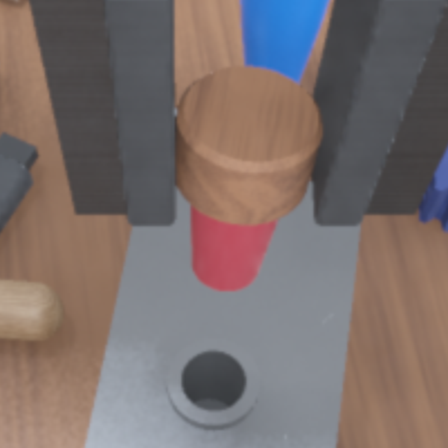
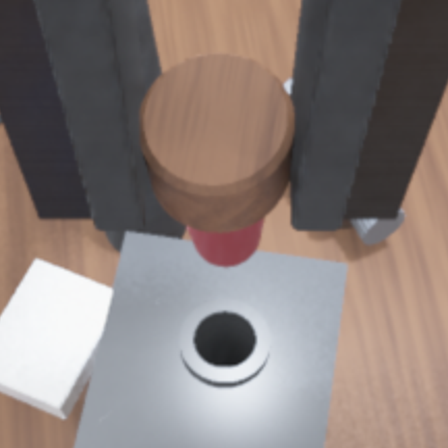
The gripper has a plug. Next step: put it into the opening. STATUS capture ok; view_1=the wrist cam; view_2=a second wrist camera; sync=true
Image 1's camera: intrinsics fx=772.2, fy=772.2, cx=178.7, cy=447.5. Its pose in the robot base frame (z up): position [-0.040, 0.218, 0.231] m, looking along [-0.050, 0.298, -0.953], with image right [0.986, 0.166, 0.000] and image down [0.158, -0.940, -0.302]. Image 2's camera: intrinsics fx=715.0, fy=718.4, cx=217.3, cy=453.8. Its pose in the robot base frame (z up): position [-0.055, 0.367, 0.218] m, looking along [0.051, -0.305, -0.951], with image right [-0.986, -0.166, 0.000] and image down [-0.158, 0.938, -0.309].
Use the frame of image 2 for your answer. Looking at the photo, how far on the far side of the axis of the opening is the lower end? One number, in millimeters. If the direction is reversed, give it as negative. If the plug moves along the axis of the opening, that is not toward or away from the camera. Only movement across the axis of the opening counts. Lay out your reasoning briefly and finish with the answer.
Image 2: lower end at (226, 234), opening at (225, 339)
Image 1: lower end at (225, 264), opening at (213, 380)
Let g be the gap along the axis, d the offset away from image 2's camera, and s the offset to the right in image 2
s ≈ -0.1 mm
In image 2 it looks 18.3 mm out along the axis: 0.46 g + 0.89 d = 18.3
In image 1 it looks 21.0 mm out along the axis: 0.39 g - 0.92 d - 0.09 s = 21.0
Solving: g = 46.1 mm, d = -3.3 mm
Answer: -3.3
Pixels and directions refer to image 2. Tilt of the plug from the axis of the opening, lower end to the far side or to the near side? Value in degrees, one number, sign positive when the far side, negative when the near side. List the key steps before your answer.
Lower end at (226, 234)
30 mm back along its center line: (216, 132)
If it were straight, that would be at (229, 104)
The difference has a component of 26.0 px to the near side
At about 5.88 px/mm, that's 26.0 / 5.88 = 4.4 mm
Its tail end leans asin(4.4 / 30) = 8° that way, so its lower end points to the far side
Answer: 8
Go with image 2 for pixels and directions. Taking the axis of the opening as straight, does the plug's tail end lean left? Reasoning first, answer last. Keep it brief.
Lower end at (226, 234)
30 mm back along its center line: (216, 132)
If it were straight, that would be at (229, 104)
The difference has a component of 12.0 px left
At about 7.26 px/mm, that's 12.0 / 7.26 = 1.7 mm
Its tail end leans asin(1.7 / 30) = 3° that way, so its lower end points right
Answer: Yes
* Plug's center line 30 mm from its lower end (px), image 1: (248, 129)
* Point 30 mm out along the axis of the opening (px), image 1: (220, 322)
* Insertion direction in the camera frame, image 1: [0.00, 0.30, 0.95]
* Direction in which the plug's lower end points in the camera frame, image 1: [-0.06, 0.44, 0.90]
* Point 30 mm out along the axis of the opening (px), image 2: (226, 270)
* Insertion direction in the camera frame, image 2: [0.00, 0.31, 0.95]
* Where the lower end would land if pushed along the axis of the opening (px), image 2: (224, 351)
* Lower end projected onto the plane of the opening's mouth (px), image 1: (214, 367)
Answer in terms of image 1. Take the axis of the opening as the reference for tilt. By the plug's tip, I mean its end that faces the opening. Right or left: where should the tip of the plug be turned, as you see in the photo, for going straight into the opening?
right
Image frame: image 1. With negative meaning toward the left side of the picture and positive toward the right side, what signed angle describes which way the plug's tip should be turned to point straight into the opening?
+2°
